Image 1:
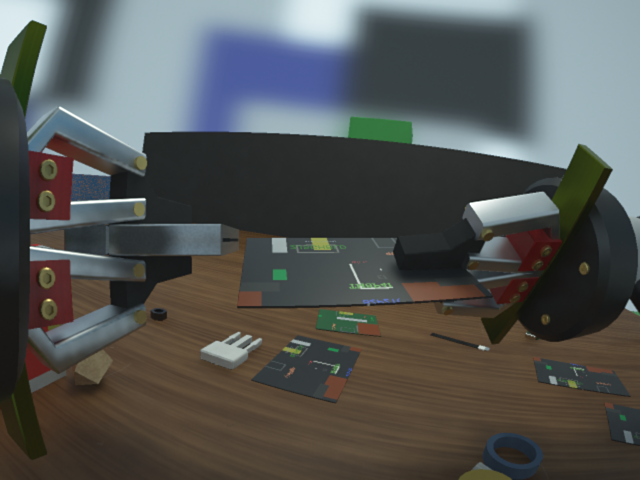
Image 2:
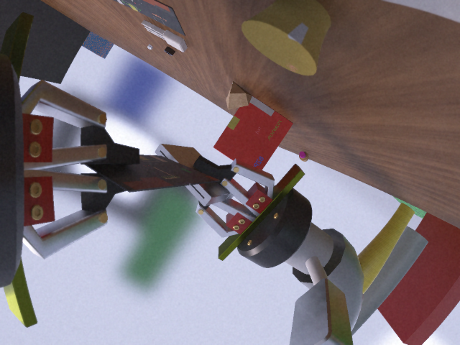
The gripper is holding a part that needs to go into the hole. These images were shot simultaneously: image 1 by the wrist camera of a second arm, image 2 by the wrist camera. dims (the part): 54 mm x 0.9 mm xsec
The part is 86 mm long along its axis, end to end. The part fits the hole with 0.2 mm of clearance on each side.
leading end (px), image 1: (242,266)
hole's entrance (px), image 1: (232,240)
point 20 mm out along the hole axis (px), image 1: (285,240)
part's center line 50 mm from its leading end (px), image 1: (377,265)
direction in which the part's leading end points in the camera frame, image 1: [-0.99, 0.00, -0.14]
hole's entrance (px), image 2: (180,173)
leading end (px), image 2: (188,167)
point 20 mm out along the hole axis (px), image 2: (165,174)
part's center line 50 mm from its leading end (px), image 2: (142,168)
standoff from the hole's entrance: 4 mm
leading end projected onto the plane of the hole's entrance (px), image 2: (191,167)
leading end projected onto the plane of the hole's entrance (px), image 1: (230,266)

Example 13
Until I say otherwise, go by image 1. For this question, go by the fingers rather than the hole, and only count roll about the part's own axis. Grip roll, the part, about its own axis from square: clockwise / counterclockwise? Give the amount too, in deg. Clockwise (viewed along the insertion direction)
clockwise, 20°

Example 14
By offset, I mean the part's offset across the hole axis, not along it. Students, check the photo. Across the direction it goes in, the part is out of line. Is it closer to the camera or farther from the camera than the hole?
Closer

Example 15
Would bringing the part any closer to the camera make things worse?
Yes

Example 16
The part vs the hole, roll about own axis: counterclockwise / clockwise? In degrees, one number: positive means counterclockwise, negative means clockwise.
+22

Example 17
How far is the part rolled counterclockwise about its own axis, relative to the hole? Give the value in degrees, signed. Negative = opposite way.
+22
